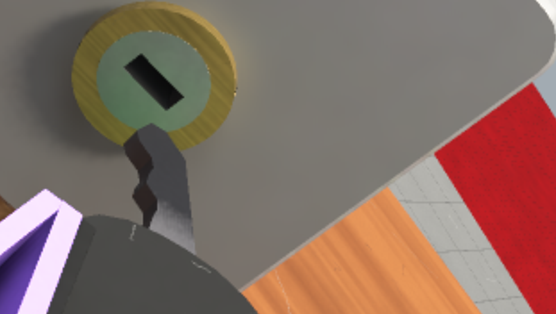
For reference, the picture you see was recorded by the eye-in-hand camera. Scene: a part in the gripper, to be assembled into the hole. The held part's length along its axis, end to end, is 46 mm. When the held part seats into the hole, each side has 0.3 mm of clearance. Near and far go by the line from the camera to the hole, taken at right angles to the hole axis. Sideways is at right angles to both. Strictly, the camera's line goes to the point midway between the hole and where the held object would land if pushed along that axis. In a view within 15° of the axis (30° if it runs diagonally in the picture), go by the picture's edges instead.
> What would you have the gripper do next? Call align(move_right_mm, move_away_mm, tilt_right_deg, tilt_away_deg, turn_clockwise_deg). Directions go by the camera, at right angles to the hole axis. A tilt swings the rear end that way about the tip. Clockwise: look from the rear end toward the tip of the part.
align(-1.4, 2.0, -12, -6, 8)
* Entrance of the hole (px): [153, 82]
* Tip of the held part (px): [152, 134]
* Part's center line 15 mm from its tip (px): [160, 225]
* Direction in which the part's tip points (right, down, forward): [-0.23, -0.57, 0.78]
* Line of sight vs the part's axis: 35°
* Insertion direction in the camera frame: [-0.08, -0.44, 0.89]
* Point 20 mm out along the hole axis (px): [126, 166]

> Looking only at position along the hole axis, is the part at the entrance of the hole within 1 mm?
No
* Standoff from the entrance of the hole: 15.6 mm
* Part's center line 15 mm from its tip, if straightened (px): [130, 205]
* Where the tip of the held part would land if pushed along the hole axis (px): [171, 70]
